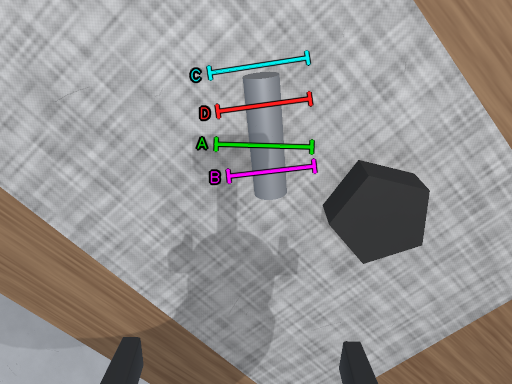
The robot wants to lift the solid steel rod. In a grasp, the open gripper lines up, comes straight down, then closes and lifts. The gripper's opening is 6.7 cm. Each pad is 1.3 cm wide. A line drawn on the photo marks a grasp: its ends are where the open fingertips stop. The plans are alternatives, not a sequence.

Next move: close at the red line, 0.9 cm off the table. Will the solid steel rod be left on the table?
No.

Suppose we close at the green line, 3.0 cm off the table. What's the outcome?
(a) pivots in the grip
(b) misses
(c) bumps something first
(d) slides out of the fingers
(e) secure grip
b

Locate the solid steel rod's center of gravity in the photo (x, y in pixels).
[266, 137]

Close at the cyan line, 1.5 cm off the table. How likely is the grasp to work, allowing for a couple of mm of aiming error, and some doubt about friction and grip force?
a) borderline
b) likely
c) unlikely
c
